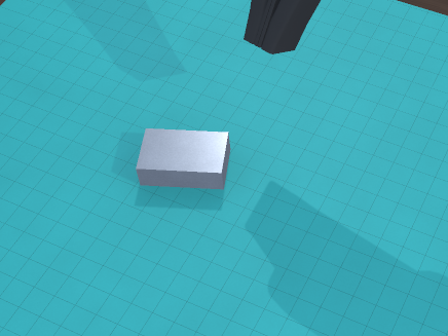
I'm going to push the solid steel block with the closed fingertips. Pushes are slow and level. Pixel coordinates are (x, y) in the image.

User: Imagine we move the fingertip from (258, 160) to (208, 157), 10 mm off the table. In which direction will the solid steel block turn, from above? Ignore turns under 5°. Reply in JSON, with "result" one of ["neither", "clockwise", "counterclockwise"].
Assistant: {"result": "neither"}
